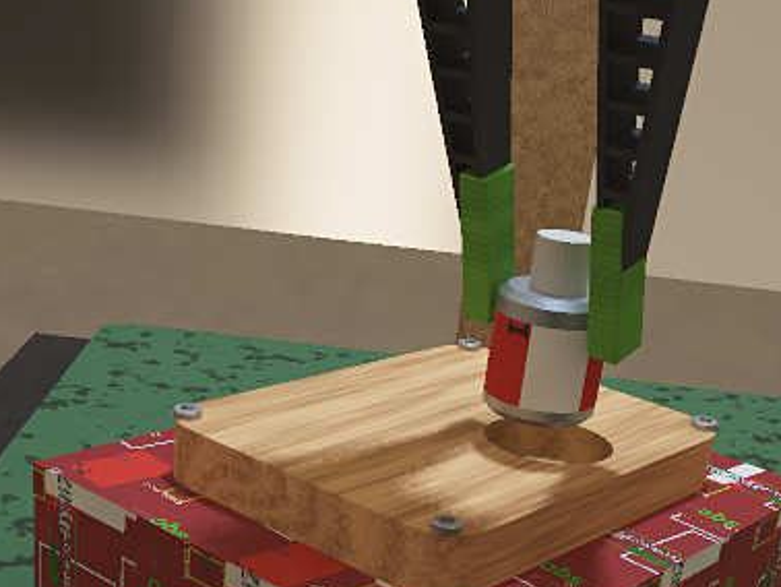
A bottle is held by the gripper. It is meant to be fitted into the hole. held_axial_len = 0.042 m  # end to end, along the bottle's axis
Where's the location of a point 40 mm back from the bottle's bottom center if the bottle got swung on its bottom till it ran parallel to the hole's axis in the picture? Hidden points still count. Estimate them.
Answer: x=565, y=244
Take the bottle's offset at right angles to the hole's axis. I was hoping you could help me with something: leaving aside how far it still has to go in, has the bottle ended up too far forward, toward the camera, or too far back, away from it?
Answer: forward
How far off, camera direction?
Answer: 2.3 mm too close to the camera.
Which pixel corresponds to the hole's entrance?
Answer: x=548, y=439
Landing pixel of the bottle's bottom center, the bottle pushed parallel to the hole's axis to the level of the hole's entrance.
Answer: x=531, y=440
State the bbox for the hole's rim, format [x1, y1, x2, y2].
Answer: [483, 417, 613, 464]
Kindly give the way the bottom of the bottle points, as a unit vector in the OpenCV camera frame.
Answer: [-0.11, 0.89, 0.45]
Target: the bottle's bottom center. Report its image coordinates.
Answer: x=536, y=411
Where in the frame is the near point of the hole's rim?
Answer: x=544, y=462
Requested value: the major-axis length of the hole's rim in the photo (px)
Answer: 131 px
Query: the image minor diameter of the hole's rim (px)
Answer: 43 px
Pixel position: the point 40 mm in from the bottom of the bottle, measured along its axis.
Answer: x=565, y=244
